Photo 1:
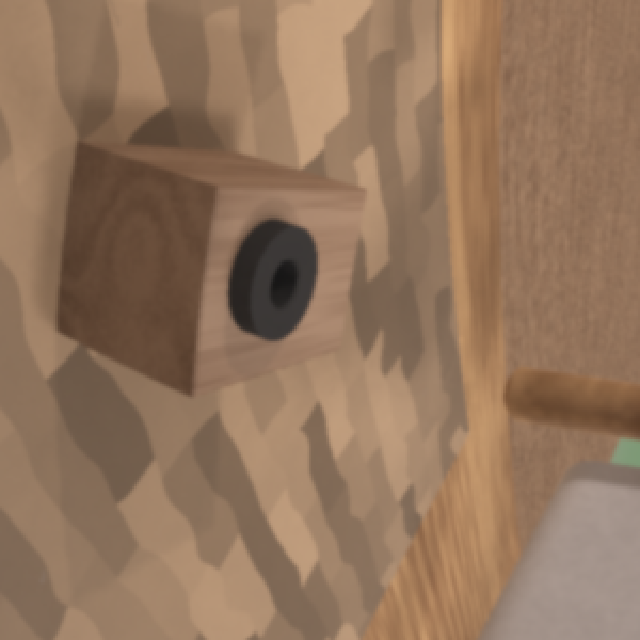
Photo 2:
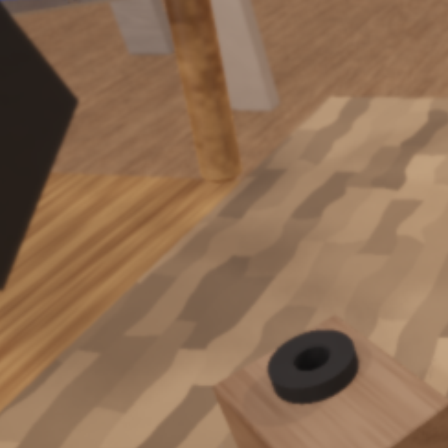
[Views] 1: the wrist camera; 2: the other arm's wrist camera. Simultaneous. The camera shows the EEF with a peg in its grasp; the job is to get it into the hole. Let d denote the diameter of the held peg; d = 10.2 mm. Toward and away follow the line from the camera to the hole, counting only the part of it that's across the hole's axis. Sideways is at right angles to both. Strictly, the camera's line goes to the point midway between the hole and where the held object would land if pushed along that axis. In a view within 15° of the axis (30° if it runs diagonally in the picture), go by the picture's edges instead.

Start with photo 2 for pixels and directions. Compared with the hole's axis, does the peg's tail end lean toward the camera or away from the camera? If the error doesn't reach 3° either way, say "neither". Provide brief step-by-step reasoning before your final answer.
Tip at (223,178)
30 mm back along its center line: (201,66)
If it were straight, that would be at (186,71)
The difference has a component of 3.3 px away from the camera
At about 1.28 px/mm, that's 3.3 / 1.28 = 2.6 mm
Its tail end leans asin(2.6 / 30) = 5° that way, so its tip points toward the camera
=> Away
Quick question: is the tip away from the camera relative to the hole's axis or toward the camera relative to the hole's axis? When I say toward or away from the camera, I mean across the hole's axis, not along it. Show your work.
Photo 2: tip at (223,178), hole at (311,357)
Photo 1: tip at (510,392), hole at (285,284)
Let g be the gap along the axis, d the offset away from photo 2's camera, and s the offset to the right in photo 2
s ≈ -6.9 mm
In photo 2 it looks 52.5 mm out along the axis: 0.78 g + 0.63 d + 0.01 s = 52.5
In photo 1 it looks 45.0 mm out along the axis: 0.84 g - 0.54 d + 0.03 s = 45.0
Solving: g = 59.8 mm, d = 9.4 mm
=> Away
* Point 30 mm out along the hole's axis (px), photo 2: (285,277)
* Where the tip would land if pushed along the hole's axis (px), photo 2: (282,347)
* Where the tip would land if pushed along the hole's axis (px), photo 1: (253,305)
